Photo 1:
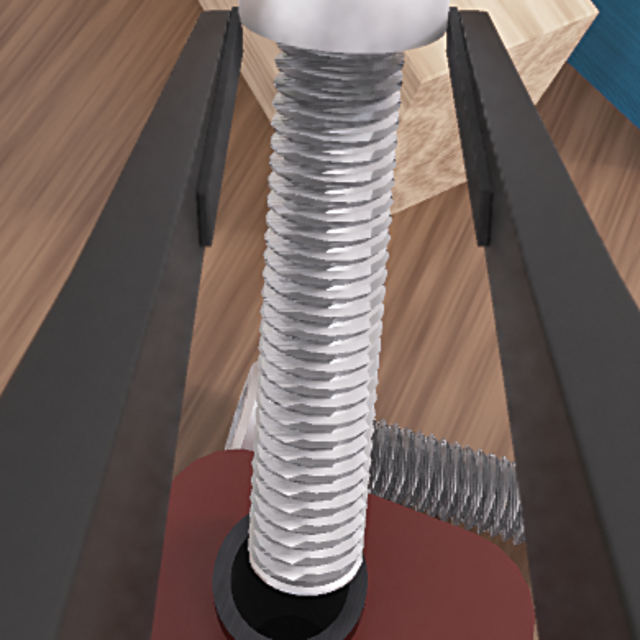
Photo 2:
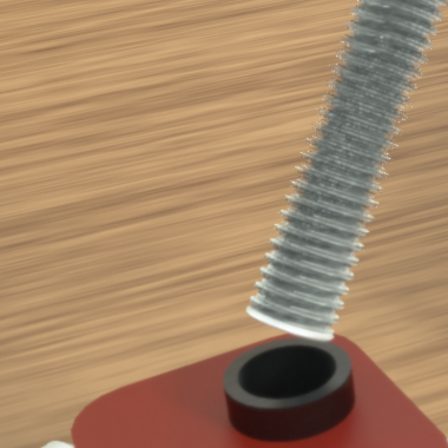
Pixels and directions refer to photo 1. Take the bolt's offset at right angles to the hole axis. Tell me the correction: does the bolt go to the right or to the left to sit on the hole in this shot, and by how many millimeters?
To the left, 1.9 millimeters
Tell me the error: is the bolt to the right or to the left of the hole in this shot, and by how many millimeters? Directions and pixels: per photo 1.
To the right, 1.9 millimeters
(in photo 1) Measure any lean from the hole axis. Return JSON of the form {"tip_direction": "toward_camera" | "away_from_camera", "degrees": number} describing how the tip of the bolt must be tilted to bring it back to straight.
{"tip_direction": "away_from_camera", "degrees": 34}
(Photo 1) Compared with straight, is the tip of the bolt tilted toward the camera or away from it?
The tip is tilted 34° toward the camera.
